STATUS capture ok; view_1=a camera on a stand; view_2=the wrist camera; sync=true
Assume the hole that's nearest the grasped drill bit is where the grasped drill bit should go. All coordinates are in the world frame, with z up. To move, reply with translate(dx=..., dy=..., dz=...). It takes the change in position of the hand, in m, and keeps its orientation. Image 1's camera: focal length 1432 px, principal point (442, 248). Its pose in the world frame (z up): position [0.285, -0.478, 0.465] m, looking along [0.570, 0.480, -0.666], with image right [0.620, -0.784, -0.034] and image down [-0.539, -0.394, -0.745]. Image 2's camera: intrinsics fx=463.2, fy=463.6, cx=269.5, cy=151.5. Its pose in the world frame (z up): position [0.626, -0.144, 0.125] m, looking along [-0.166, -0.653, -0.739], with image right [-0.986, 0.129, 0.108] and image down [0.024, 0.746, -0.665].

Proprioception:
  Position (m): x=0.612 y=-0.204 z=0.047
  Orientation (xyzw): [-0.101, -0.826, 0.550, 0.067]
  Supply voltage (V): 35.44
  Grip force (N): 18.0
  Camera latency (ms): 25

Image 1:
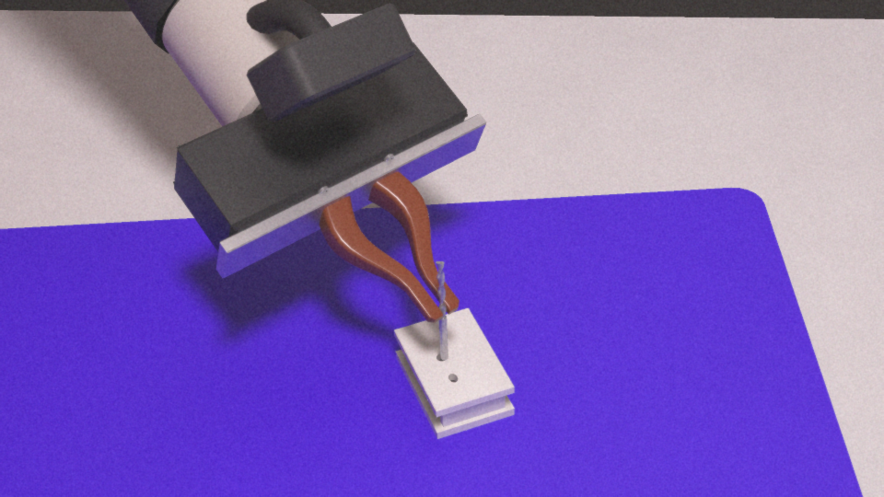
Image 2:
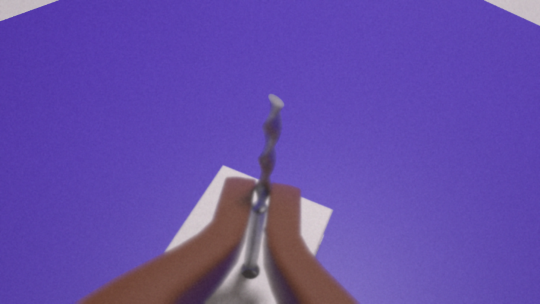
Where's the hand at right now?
x=0.612 y=-0.204 z=0.047
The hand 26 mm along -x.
translate(dx=-0.026, dy=0.000, dz=0.000)
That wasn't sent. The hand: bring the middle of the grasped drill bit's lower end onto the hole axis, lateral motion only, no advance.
translate(dx=0.000, dy=0.002, dz=0.000)
